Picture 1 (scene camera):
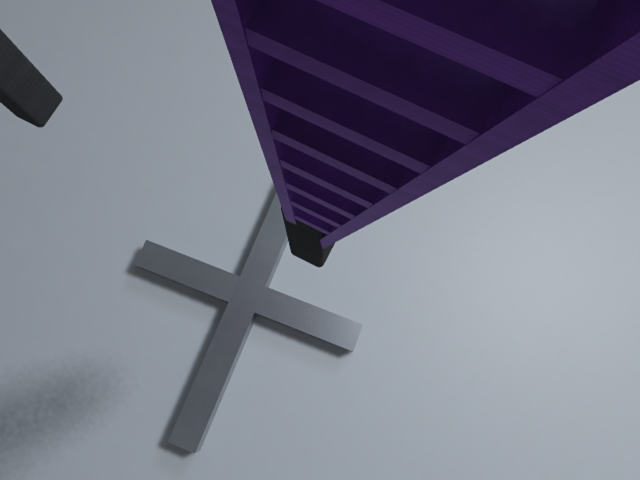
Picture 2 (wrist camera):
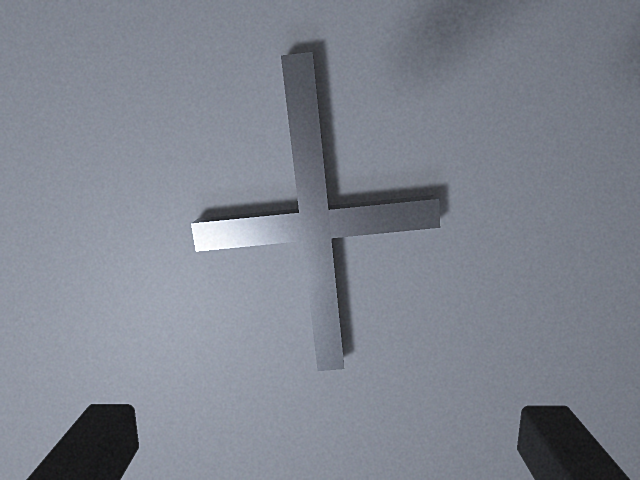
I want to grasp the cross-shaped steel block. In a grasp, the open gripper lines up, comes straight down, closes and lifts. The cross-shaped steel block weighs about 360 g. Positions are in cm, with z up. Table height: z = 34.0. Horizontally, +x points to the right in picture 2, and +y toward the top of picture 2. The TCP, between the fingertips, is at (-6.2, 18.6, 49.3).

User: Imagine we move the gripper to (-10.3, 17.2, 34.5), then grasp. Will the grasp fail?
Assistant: Yes
